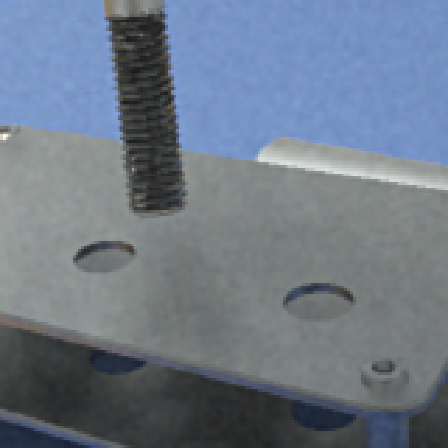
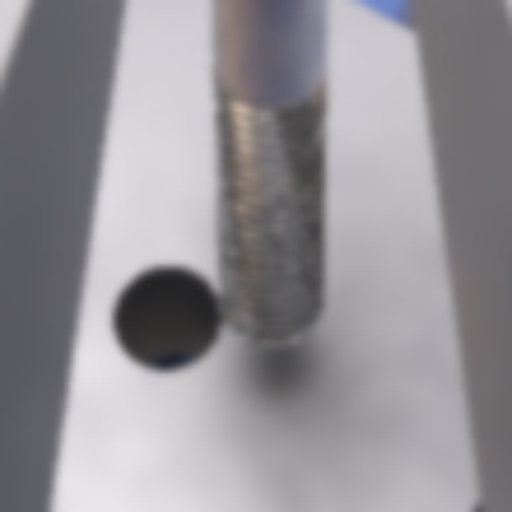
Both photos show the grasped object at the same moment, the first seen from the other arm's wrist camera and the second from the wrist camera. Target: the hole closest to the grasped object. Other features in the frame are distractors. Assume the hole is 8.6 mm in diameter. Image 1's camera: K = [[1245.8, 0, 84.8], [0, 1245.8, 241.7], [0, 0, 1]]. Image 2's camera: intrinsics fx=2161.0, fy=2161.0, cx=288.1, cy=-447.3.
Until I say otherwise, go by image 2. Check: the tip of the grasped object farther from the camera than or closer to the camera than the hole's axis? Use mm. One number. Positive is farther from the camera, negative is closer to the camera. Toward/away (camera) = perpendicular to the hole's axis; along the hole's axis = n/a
-3.1
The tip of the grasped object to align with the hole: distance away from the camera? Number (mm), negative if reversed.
3.1
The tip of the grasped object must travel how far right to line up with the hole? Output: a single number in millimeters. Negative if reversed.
-7.9
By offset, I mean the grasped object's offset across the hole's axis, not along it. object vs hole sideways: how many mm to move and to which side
7.9 mm, left
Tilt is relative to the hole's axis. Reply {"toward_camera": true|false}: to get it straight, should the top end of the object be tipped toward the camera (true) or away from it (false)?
{"toward_camera": true}
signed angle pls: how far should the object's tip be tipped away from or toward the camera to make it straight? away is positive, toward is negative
+12°
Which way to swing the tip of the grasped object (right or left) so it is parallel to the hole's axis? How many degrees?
Right, 1°
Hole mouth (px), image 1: (104,256)
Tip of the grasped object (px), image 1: (158,208)
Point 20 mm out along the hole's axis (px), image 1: (84,123)
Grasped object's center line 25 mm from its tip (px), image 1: (136,17)
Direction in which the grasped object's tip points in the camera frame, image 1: [0.13, 0.95, 0.30]
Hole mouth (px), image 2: (167,317)
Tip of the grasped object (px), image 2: (271,303)
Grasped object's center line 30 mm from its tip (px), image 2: (270,19)
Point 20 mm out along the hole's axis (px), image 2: (155,195)
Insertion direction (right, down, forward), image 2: [0.00, 0.69, 0.72]
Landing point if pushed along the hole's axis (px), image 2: (271,348)
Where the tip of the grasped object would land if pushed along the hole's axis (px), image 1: (164,258)
